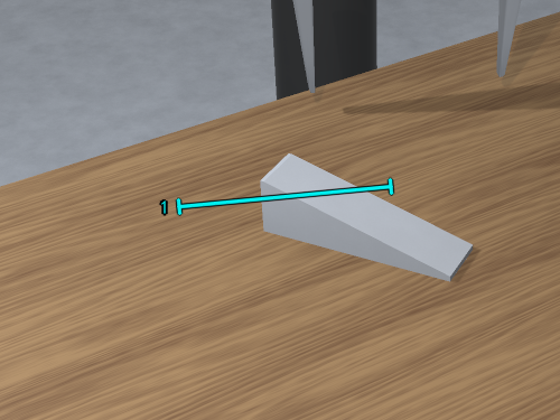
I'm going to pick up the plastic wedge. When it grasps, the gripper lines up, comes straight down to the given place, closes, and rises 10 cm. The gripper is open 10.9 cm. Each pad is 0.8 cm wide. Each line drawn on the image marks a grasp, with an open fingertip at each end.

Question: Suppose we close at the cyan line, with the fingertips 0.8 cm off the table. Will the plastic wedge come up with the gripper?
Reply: No
